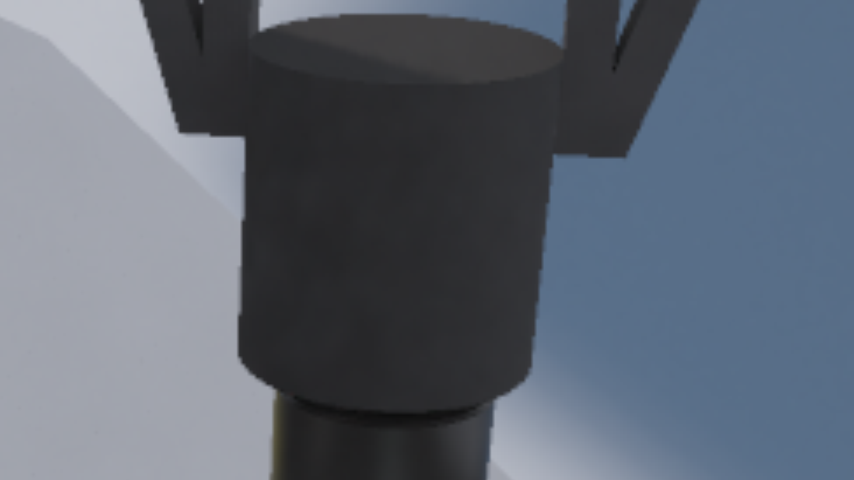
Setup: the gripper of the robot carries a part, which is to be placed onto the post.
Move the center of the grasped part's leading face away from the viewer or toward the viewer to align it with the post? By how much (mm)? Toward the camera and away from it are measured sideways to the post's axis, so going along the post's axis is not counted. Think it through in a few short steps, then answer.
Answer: Leading end at x=382, y=358, post at x=384, y=381
Gap along the axis ≈ 2.0 mm
Pushed straight on, it lands at x=380, y=383
Its miss has a component of 2.5 px toward the viewer
Scale that way ≈ 5.05 px/mm
Offset = 2.5 / 5.05 = 0.5 mm
=> Away, 0.5 mm

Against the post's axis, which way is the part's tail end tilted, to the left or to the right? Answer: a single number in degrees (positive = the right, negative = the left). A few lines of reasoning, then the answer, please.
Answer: Leading end at x=382, y=358
20 mm back along its center line: x=401, y=89
If it were straight, that would be at x=402, y=89
The difference has a component of 0.7 px to the left
At about 14.59 px/mm, that's 0.7 / 14.59 = 0.0 mm
Its tail end leans asin(0.0 / 20) = 0° that way
=> 0

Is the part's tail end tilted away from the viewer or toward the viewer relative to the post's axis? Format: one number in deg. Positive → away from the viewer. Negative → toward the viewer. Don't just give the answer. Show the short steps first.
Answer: If it were straight, the part would be seen about 69° from end-on
It's seen about 69° from end-on
Its tail end leans 69 - 69 = 0°
=> 0
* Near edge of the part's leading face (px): x=378, y=414
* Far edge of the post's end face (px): x=387, y=342
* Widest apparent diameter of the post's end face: 221 px
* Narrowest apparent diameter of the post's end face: 82 px
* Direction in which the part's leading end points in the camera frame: [0.00, 0.90, 0.43]
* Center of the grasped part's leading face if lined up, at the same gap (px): x=386, y=356
